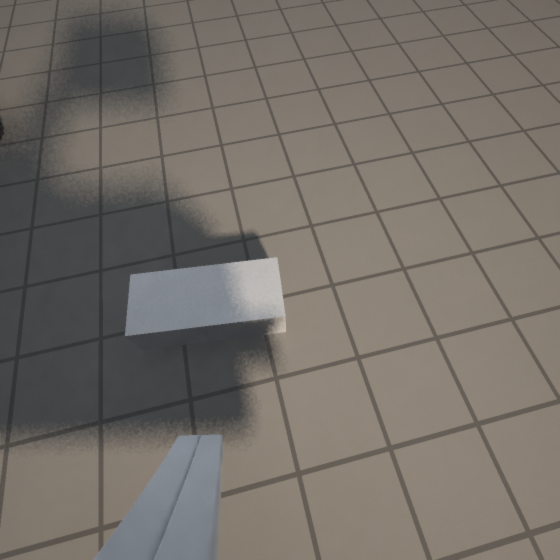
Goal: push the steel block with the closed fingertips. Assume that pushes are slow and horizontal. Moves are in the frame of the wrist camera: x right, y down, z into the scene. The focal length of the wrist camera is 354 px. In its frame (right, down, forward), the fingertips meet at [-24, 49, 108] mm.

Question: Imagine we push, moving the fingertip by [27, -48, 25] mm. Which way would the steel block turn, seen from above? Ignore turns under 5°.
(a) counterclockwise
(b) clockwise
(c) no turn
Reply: a

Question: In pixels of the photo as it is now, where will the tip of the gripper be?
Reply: [287, 284]

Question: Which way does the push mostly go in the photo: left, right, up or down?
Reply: up
